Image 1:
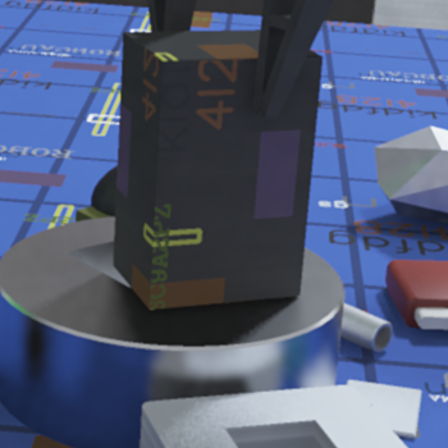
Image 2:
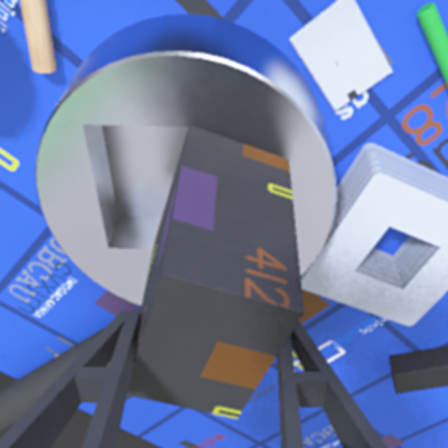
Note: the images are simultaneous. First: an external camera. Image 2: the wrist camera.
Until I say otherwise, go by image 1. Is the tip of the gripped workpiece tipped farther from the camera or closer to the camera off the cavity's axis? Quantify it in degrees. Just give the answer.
0.0°
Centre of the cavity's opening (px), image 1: x=160, y=255
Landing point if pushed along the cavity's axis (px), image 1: x=205, y=282
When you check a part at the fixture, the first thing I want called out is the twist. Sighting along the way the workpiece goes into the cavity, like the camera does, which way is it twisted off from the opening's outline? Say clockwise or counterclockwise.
clockwise
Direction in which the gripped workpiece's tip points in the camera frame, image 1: [-0.06, 0.93, 0.36]
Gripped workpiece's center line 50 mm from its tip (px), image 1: x=218, y=91
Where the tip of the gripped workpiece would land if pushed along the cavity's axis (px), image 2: x=217, y=201
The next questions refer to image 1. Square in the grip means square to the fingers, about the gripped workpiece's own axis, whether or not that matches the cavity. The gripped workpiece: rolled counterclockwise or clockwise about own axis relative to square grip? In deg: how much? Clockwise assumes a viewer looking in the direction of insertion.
Clockwise, 18.9°
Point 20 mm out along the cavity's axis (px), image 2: x=137, y=233
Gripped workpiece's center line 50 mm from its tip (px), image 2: x=208, y=319
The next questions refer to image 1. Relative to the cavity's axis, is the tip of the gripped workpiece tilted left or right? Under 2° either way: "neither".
neither
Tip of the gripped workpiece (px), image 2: x=217, y=202
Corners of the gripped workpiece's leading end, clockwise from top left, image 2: x=189, y=124, x=289, y=159, x=240, y=264, x=154, y=239
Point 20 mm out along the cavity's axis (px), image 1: x=165, y=184
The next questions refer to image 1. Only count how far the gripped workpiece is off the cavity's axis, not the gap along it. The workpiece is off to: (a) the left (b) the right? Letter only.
b
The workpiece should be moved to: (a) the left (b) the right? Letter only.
a
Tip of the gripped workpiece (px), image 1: x=205, y=281
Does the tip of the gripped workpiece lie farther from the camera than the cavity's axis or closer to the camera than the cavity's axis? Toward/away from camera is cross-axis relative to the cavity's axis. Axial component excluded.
Closer
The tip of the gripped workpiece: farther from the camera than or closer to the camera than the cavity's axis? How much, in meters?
Closer, 0.017 m
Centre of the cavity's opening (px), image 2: x=147, y=193
